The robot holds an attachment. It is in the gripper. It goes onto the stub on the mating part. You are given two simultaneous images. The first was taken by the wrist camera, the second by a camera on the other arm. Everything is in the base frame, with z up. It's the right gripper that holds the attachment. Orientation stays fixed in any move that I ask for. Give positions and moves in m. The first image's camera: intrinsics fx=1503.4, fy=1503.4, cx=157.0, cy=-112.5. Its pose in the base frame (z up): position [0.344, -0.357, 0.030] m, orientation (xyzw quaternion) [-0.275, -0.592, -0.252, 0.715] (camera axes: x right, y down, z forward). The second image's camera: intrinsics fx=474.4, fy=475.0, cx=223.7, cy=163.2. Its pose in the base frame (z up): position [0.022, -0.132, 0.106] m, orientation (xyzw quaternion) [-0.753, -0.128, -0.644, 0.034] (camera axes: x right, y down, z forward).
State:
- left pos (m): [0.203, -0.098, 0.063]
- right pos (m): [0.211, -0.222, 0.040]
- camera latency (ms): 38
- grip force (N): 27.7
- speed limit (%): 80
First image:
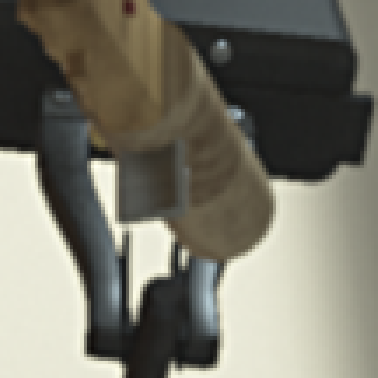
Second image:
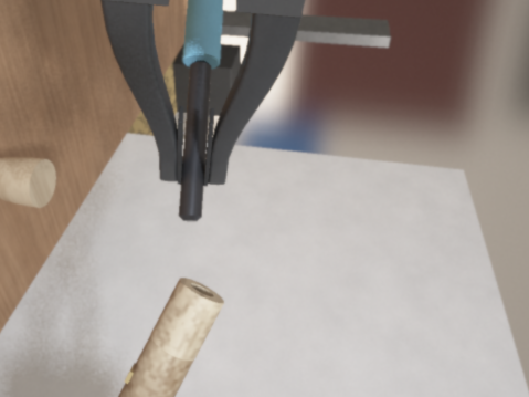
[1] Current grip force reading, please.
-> 27.7 N
